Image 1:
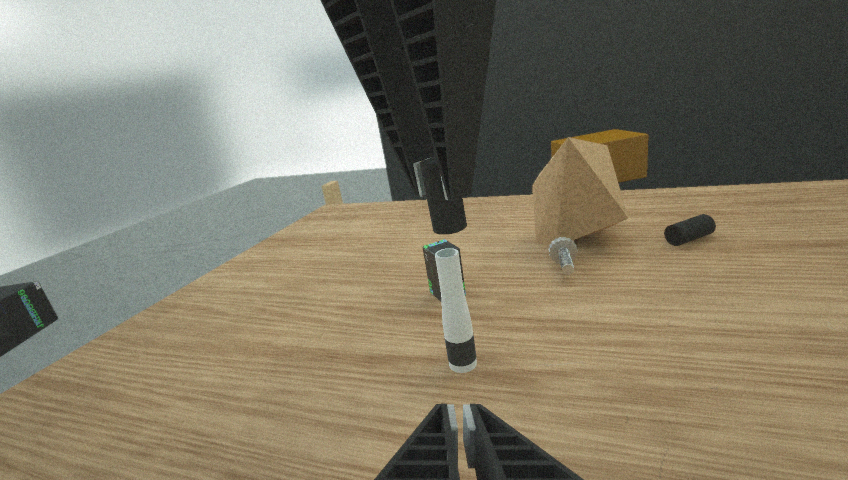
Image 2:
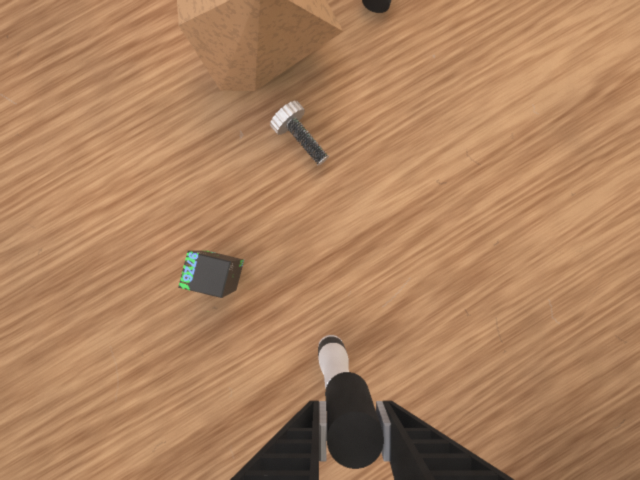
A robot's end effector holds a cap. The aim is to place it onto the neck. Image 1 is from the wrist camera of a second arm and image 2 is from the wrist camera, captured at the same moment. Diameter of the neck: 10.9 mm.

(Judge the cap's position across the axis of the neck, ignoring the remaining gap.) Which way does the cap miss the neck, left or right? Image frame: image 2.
right
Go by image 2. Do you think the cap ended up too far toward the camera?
Yes
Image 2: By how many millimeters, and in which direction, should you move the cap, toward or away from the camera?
2.4 mm away from the camera
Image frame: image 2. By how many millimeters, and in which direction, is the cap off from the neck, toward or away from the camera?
2.4 mm toward the camera
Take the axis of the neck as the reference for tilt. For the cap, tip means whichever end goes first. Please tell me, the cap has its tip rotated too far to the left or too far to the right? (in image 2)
Too far to the right.
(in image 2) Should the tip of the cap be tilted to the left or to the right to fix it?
The tip should be tilted to the left.
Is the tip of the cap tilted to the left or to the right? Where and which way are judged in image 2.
The tip is tilted to the right.
